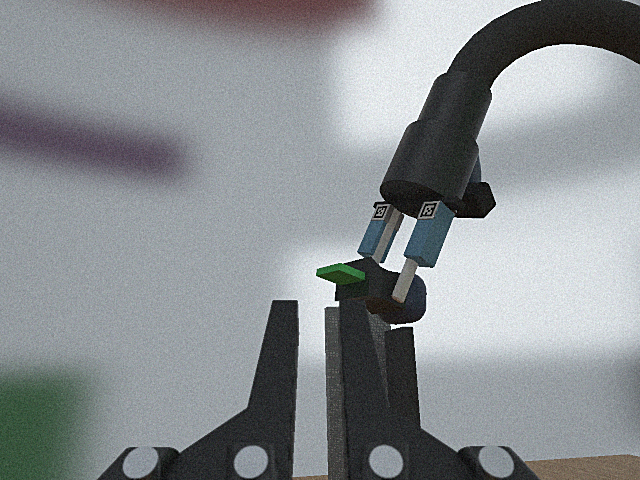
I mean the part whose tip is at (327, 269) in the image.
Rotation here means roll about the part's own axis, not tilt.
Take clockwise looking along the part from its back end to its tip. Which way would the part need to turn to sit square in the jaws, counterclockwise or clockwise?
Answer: Counterclockwise

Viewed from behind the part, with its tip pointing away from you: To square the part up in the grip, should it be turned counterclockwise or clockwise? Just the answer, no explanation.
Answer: Counterclockwise
